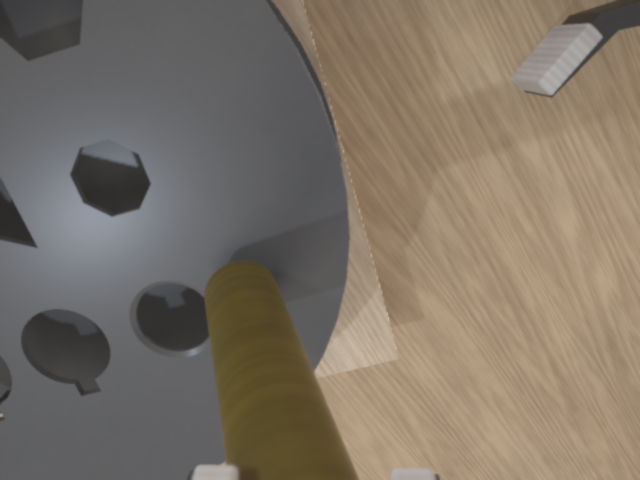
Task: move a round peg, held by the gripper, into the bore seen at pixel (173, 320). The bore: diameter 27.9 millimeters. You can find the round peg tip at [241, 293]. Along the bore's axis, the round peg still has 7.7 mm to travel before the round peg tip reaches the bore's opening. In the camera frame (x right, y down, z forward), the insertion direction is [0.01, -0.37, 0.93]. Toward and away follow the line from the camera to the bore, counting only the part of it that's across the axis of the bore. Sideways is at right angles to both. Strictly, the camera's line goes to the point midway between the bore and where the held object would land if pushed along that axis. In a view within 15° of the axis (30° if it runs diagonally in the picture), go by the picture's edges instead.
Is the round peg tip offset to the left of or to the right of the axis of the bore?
right

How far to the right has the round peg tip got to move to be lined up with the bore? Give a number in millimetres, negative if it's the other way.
-17.5

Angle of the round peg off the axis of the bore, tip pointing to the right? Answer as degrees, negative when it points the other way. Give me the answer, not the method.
-14

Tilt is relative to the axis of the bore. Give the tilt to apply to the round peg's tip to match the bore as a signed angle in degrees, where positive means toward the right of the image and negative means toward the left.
+14°

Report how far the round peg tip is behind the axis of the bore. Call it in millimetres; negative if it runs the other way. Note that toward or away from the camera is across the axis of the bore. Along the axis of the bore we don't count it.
-24.1

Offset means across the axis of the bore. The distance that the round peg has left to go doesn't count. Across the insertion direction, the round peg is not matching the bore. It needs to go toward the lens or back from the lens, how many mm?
Back from the lens, 24.1 mm.

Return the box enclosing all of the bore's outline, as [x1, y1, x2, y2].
[134, 285, 213, 353]

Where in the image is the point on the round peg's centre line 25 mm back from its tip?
[252, 334]

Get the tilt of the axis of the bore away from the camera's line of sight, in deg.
35 degrees

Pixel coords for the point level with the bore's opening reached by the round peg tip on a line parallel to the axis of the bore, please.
[244, 283]
